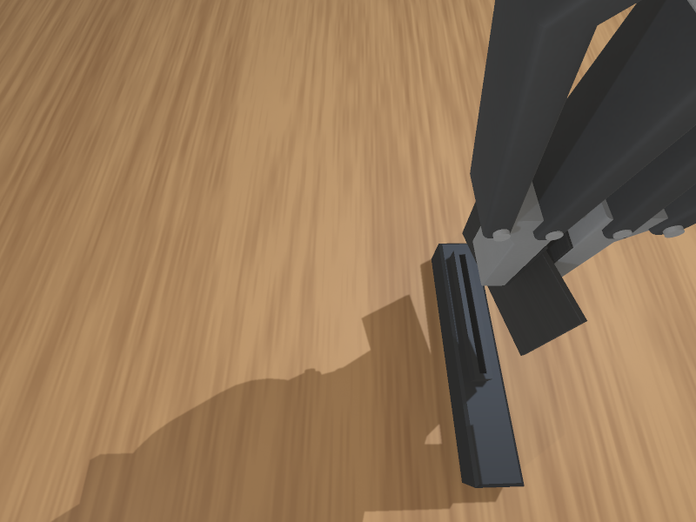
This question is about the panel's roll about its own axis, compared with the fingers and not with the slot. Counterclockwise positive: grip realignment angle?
-13.8°

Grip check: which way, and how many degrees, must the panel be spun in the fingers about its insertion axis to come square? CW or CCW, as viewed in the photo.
CW 13.8°

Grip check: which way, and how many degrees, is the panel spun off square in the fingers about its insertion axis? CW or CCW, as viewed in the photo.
CCW 13.8°

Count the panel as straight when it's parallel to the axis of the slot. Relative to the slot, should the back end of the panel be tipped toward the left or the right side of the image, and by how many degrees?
Toward the right side, 4.3 degrees

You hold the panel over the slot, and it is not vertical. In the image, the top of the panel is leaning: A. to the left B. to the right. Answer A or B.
A

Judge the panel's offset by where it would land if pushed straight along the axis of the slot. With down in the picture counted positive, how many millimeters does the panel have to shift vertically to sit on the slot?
2.0 mm

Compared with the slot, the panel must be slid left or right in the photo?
Left

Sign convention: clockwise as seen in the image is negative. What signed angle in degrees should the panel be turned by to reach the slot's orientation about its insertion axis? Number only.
-13.8
